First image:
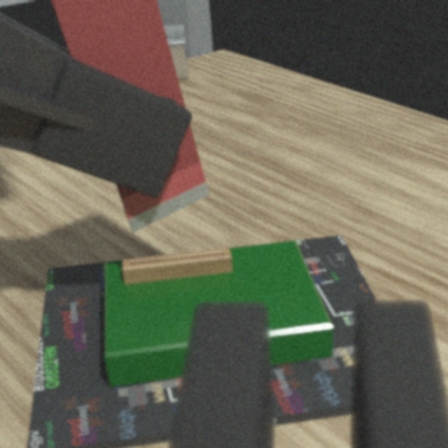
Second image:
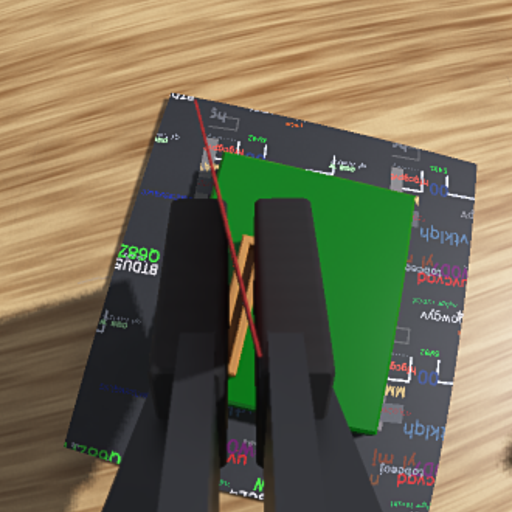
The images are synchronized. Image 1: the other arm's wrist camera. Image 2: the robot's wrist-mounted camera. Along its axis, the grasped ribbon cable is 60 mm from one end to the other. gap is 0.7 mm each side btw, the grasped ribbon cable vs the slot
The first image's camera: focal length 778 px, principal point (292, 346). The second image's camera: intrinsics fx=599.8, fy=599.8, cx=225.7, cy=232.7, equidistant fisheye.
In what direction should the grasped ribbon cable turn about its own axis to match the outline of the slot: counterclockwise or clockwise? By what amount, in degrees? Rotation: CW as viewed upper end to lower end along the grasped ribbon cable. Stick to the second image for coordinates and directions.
27° clockwise

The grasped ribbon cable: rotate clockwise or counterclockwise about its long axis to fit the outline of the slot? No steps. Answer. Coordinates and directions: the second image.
Clockwise

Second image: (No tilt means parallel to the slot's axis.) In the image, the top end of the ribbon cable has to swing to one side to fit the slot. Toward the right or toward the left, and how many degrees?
Toward the right, 3°

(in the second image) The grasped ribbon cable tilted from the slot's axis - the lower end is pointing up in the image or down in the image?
Up

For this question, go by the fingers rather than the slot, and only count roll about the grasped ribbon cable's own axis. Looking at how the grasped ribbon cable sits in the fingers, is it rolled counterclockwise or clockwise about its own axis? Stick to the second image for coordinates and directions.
Counterclockwise

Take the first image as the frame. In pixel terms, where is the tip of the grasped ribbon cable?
(171, 213)

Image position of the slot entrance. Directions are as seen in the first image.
(176, 257)

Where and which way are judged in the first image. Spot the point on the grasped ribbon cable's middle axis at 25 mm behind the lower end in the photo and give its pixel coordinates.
(145, 126)

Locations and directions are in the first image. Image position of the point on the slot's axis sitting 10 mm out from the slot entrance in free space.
(172, 225)

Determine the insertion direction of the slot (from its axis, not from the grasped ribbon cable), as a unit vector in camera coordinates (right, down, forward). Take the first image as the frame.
[0.02, 0.81, 0.58]

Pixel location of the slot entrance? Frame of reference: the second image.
(239, 302)

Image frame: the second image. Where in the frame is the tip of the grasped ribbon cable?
(239, 285)

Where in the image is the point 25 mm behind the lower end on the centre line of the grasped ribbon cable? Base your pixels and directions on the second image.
(236, 269)

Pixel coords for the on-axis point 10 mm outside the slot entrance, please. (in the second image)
(241, 291)

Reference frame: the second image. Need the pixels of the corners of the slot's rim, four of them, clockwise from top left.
(249, 243), (257, 245), (228, 364), (220, 362)

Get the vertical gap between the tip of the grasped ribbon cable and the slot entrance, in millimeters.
13.6

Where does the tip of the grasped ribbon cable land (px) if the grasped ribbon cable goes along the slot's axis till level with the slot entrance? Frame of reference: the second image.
(237, 301)

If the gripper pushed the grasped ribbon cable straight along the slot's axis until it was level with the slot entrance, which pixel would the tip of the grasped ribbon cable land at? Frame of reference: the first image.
(177, 257)

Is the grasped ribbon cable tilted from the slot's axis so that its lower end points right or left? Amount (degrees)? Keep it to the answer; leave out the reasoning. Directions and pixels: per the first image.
9° right
